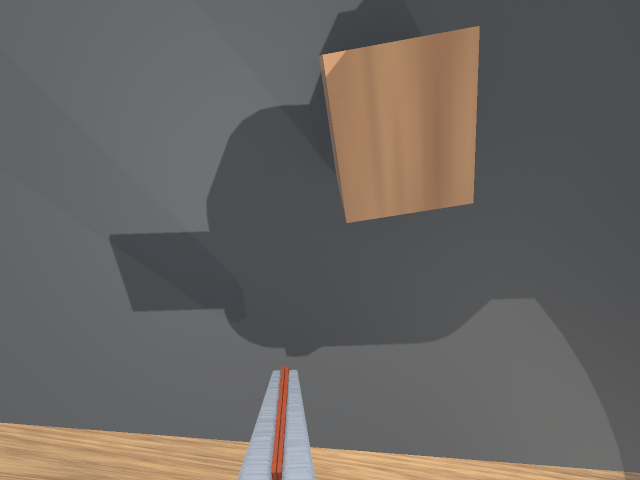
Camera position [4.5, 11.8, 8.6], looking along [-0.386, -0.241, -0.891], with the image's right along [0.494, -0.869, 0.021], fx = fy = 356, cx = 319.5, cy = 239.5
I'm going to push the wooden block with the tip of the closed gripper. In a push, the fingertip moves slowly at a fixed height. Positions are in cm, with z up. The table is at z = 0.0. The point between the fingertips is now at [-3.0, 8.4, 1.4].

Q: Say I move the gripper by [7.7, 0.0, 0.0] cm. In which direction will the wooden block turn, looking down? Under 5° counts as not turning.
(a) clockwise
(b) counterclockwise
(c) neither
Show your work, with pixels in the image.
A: The push goes from [287, 383] to [459, 145].
In the image, it goes mostly up.
The center of mass is at [388, 121].
The push's line passes right of the center of mass.
Pushing up, right of the center of mass, turns it counterclockwise.
Answer: b
